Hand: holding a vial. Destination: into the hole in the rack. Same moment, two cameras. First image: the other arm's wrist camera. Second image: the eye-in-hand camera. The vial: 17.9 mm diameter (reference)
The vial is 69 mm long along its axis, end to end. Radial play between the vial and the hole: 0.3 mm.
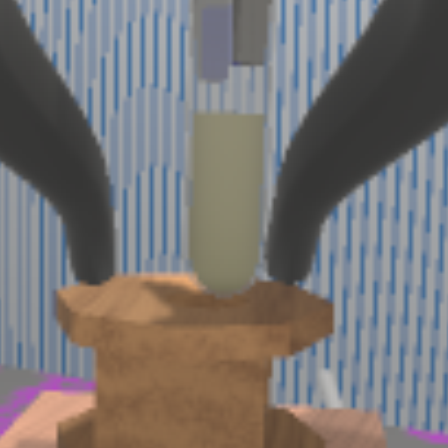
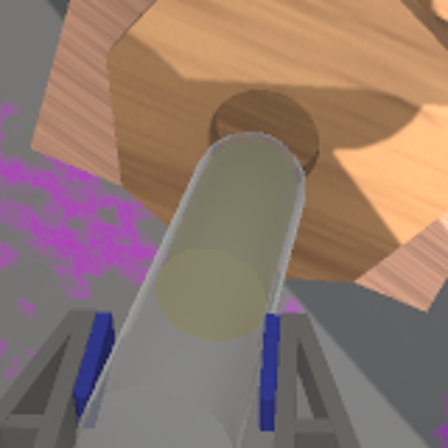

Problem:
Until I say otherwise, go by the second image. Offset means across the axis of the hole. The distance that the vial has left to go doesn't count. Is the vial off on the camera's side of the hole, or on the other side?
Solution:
the other side
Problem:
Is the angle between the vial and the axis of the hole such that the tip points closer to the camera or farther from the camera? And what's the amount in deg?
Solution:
0 deg
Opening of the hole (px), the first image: (206, 299)
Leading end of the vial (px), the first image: (222, 295)
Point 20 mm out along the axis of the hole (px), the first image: (209, 207)
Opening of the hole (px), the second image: (263, 142)
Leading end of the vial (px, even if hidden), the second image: (258, 163)
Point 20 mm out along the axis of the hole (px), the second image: (241, 202)
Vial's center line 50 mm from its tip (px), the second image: (193, 345)
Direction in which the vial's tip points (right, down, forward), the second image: [0.13, -0.57, 0.81]
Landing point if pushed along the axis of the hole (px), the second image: (259, 160)
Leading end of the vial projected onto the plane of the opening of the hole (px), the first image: (222, 300)
